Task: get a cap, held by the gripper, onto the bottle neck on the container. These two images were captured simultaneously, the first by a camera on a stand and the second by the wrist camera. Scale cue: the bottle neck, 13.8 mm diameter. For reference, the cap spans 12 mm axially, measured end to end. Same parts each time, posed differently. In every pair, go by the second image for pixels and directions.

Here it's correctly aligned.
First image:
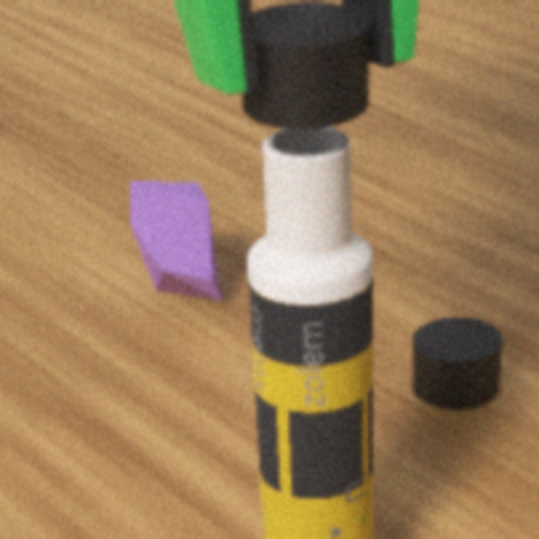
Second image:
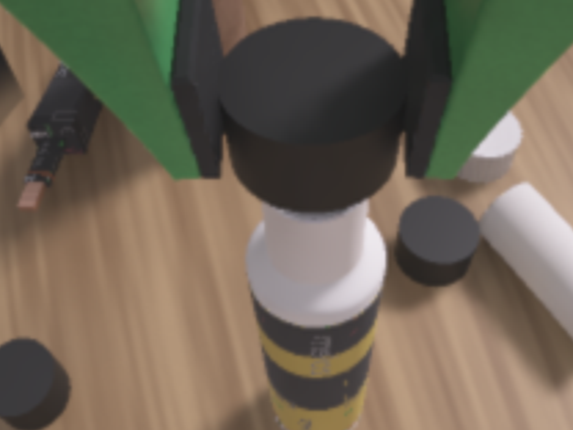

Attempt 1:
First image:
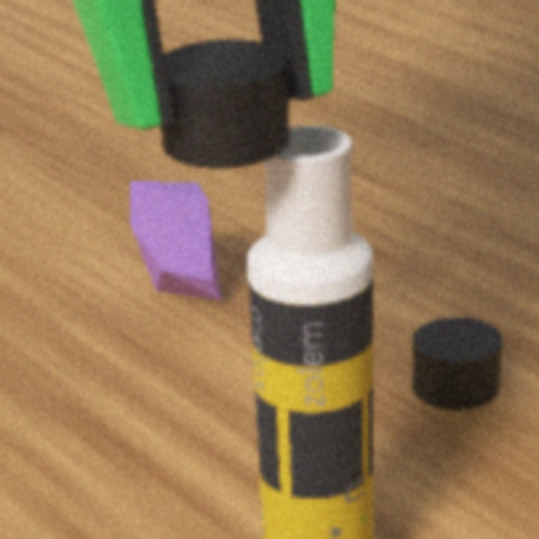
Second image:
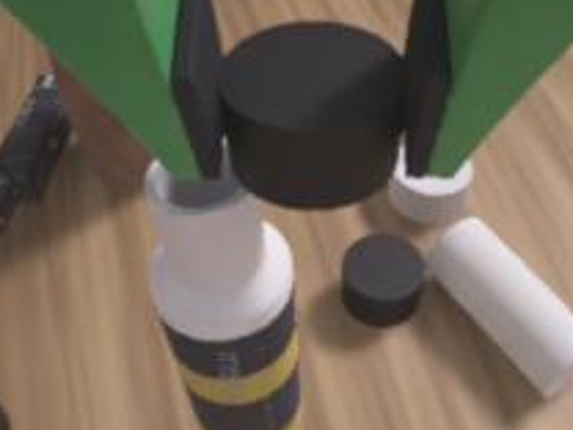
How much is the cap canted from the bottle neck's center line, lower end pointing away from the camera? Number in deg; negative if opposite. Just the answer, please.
0
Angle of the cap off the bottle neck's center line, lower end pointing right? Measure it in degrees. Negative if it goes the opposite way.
0
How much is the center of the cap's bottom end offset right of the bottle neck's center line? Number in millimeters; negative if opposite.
13.6
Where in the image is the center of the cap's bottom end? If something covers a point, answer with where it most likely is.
(313, 151)
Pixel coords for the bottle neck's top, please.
(200, 173)
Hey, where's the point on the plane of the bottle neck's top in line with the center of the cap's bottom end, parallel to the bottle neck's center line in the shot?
(314, 166)

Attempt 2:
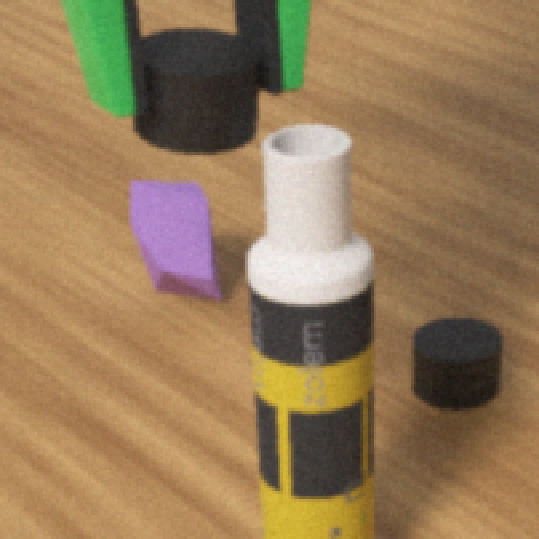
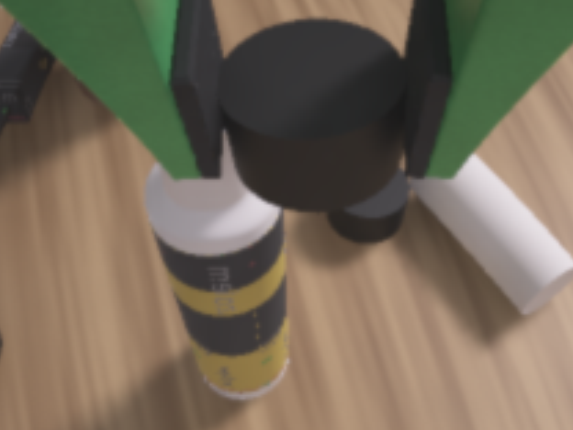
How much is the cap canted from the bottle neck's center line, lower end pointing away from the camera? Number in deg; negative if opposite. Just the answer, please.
-3
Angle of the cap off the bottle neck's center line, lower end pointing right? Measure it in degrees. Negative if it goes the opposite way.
5
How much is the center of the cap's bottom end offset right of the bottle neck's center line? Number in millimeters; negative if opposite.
14.0
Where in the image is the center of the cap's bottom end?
(317, 149)
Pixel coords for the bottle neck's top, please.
(197, 99)
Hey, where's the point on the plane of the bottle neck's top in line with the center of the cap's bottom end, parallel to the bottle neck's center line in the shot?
(317, 156)

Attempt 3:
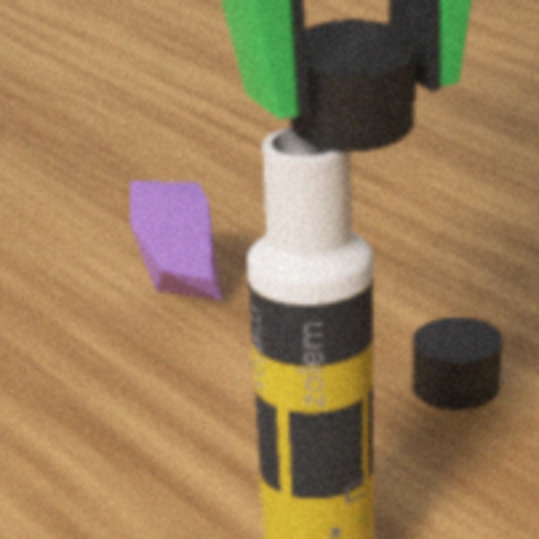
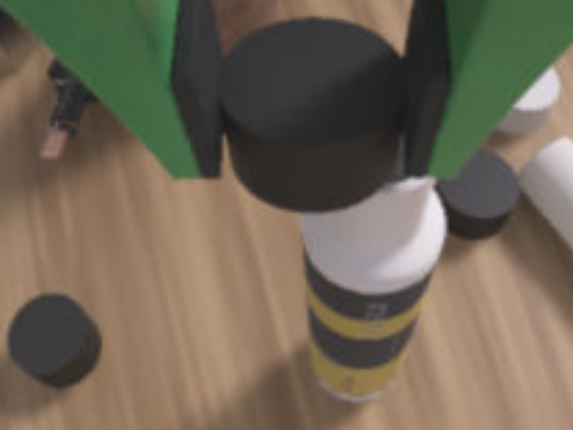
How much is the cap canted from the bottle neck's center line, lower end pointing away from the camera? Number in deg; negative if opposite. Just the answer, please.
-5
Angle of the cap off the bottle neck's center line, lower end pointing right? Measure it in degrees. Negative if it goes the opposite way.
0
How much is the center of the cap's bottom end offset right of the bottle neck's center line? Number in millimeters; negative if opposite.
-8.1
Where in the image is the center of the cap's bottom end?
(313, 148)
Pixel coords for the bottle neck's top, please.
(383, 145)
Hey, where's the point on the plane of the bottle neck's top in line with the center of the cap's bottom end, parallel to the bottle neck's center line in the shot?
(314, 152)

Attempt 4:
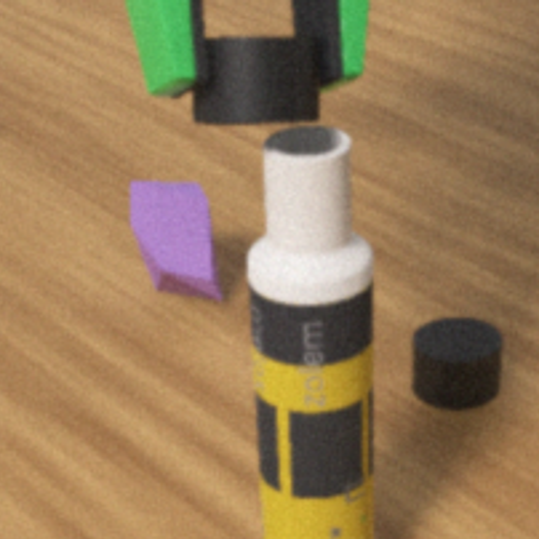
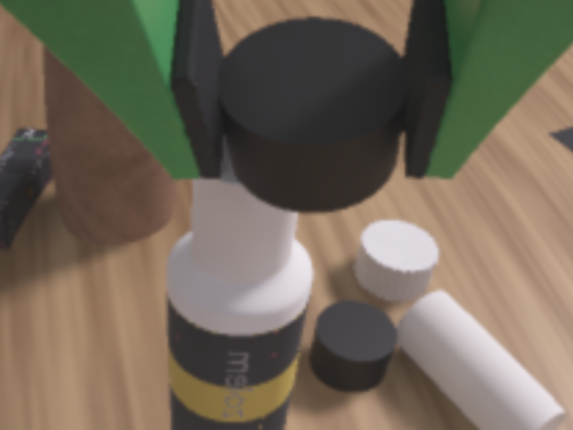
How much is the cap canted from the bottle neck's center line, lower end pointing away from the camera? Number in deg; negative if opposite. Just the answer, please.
18
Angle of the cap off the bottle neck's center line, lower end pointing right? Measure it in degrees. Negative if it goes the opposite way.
7
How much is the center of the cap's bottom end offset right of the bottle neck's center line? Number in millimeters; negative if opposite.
7.4
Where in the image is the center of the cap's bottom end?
(313, 148)
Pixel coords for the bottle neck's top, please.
(250, 152)
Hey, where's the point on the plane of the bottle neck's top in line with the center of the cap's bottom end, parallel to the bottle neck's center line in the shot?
(309, 170)

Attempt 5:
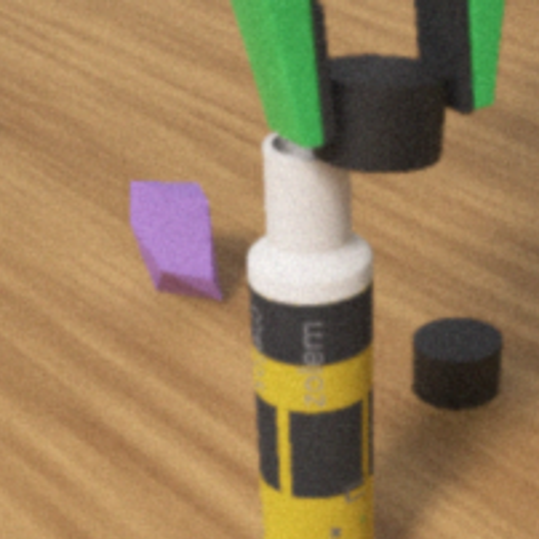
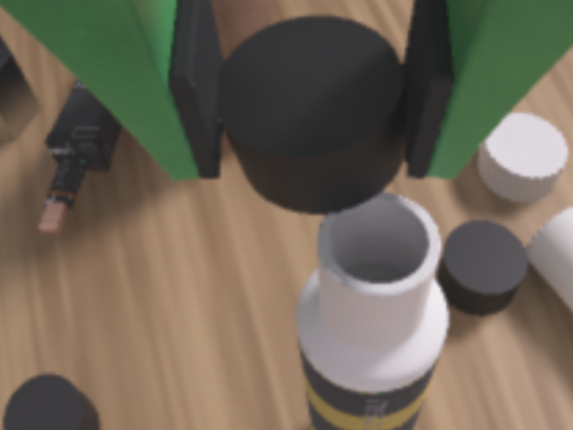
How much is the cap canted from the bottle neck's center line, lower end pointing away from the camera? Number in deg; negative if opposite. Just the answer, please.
5
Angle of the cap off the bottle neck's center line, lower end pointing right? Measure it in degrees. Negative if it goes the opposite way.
6
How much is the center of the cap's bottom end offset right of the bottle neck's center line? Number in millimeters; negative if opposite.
-6.5
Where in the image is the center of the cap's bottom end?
(323, 144)
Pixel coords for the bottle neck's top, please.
(378, 240)
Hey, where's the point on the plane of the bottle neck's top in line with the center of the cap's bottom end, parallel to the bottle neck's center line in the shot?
(323, 151)
